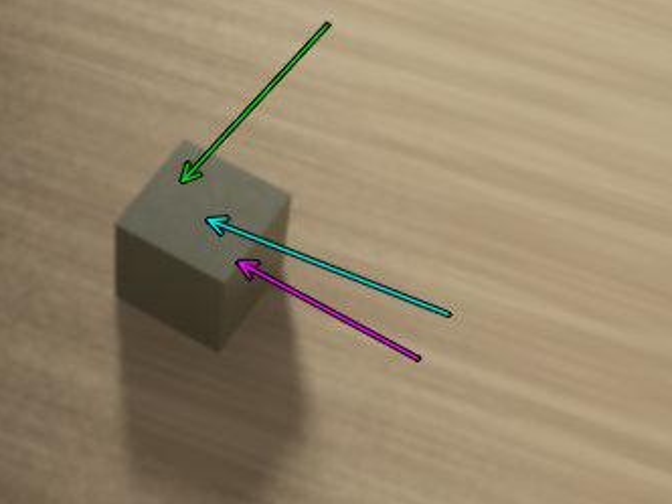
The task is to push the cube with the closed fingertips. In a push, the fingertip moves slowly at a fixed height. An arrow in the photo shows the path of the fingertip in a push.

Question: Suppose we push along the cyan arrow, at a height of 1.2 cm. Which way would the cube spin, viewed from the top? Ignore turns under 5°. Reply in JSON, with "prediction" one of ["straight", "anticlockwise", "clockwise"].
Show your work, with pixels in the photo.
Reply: The push goes from [448, 314] to [208, 220].
In the photo, it goes mostly left.
The center of mass is at [201, 246]. Projected to the push's height, it's at [201, 238].
The push's line passes above the center of mass.
Pushing left, above the center of mass, turns it counterclockwise.
Answer: {"prediction": "anticlockwise"}
